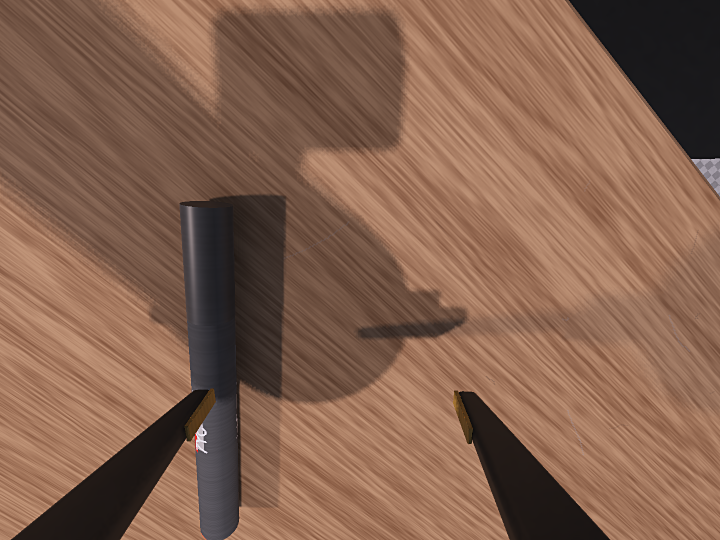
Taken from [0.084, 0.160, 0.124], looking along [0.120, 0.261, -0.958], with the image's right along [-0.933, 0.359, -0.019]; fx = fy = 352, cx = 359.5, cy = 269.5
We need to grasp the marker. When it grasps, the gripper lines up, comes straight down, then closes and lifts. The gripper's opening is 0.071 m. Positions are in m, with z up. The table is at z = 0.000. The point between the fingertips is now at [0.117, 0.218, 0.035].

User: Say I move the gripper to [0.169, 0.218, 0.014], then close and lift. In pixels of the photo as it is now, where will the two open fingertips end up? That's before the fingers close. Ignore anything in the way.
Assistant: [111, 401] and [301, 403]

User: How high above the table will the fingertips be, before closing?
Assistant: 0.014 m

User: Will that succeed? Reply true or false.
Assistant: false

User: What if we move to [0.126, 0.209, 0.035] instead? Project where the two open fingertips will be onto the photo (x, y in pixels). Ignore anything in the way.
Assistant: [173, 378] and [414, 380]

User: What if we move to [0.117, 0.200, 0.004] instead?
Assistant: [225, 303] and [419, 303]

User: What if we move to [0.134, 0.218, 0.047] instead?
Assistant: [140, 441] and [401, 444]
